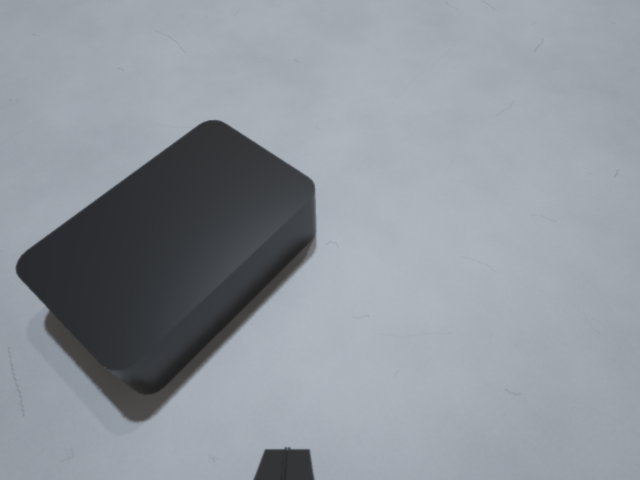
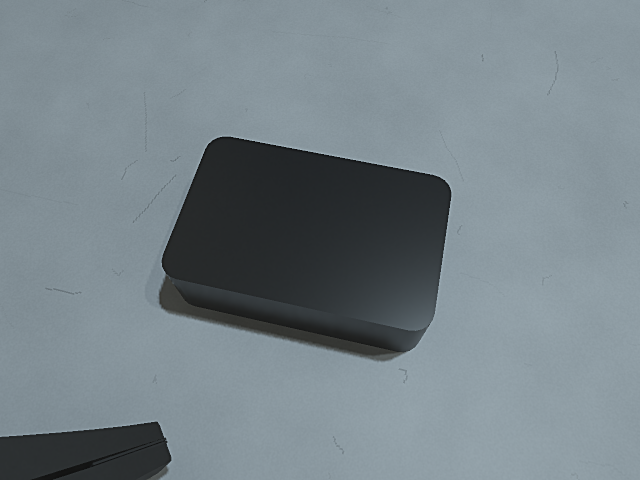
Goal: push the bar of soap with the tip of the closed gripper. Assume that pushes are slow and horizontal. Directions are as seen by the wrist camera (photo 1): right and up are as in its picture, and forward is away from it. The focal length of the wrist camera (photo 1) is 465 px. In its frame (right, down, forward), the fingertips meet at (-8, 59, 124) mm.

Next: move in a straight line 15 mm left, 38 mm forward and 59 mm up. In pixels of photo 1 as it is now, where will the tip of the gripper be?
(252, 239)

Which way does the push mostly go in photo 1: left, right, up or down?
up

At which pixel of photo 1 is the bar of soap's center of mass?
(183, 244)

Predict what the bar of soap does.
It slides, and turns counterclockwise by about 20° (seen from above).

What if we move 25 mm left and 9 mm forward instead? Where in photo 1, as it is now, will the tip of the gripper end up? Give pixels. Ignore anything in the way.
(204, 445)

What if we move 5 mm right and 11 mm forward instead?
(308, 443)
